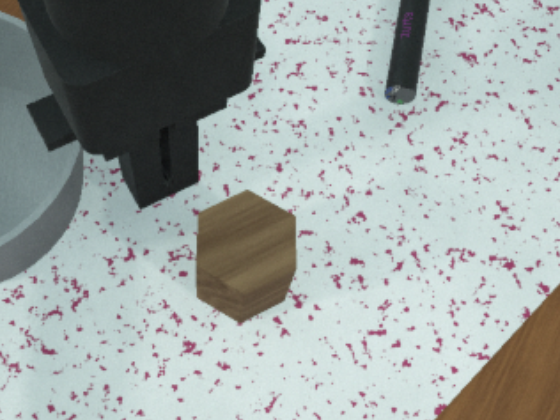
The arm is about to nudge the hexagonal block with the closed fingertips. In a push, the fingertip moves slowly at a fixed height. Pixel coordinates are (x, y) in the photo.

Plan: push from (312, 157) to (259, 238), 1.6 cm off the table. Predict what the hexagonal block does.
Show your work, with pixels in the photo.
In the photo, it goes mostly down.
The center of mass is at (243, 259). Projected to the push's height, it's at (242, 263).
The push's line passes through the center of mass.
Pushing down, through the center of mass, slides it with almost no turn.
Answer: It slides along with almost no turn.
